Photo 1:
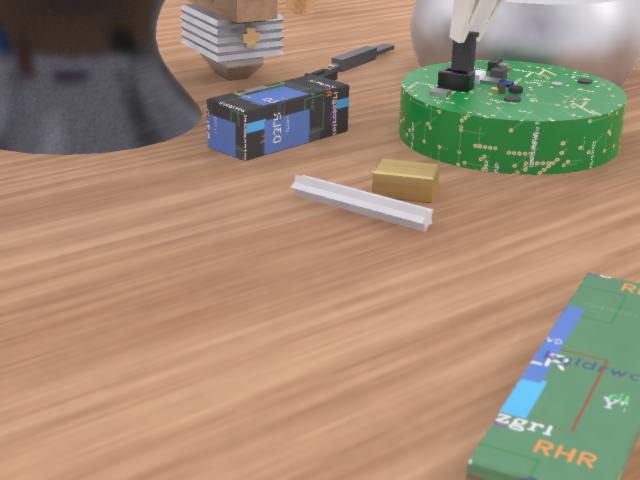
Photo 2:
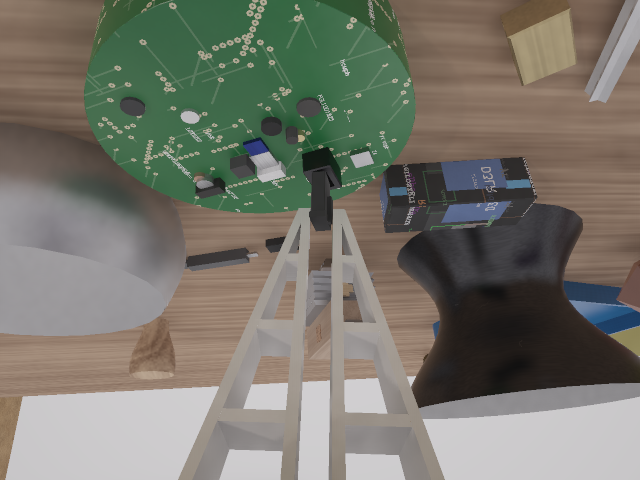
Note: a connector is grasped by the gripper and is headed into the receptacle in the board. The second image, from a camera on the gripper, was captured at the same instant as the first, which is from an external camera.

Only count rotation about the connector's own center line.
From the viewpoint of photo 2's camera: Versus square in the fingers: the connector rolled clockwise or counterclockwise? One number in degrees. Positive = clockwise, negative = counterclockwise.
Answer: -11
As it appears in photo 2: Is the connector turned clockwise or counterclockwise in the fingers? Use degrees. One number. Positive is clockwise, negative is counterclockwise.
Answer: -11
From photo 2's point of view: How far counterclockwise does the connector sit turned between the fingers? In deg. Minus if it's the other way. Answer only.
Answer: +11
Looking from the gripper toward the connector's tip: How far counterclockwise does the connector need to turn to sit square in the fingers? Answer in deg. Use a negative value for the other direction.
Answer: -11
